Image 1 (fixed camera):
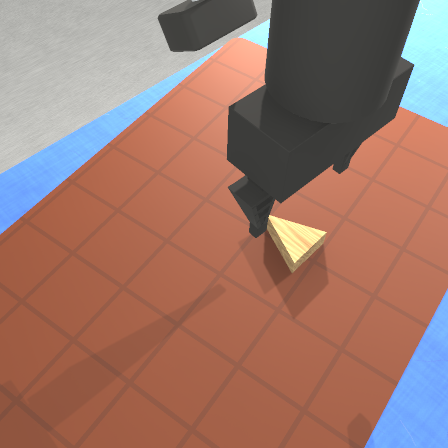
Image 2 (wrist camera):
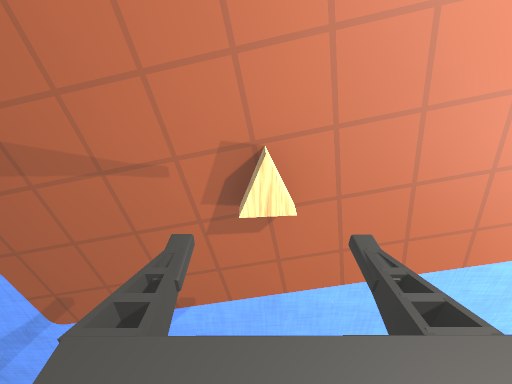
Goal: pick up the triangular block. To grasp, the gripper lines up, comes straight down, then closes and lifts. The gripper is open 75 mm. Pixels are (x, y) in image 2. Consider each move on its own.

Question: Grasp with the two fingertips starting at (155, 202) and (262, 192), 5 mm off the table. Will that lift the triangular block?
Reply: No

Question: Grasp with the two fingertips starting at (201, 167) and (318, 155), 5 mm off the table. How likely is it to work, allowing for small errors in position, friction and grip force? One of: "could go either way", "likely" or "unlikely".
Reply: likely

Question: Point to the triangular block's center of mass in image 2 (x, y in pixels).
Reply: (266, 191)

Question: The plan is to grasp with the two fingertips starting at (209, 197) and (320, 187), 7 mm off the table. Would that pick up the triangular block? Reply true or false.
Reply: true

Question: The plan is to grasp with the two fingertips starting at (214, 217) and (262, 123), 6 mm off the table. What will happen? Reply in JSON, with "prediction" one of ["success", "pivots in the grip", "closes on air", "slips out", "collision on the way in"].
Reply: {"prediction": "closes on air"}

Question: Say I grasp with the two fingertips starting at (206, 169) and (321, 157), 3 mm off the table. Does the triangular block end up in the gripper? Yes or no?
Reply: Yes

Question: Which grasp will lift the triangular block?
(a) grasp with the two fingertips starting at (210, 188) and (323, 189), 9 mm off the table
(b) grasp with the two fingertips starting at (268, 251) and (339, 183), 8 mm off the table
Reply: (a)

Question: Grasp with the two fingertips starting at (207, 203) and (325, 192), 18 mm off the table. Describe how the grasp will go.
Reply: A finger catches its edge, and pushes it aside.

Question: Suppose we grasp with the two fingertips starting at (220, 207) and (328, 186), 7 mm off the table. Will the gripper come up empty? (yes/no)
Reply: no

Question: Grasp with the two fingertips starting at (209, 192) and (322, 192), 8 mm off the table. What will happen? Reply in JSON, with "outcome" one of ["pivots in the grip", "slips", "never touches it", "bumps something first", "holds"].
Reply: {"outcome": "holds"}
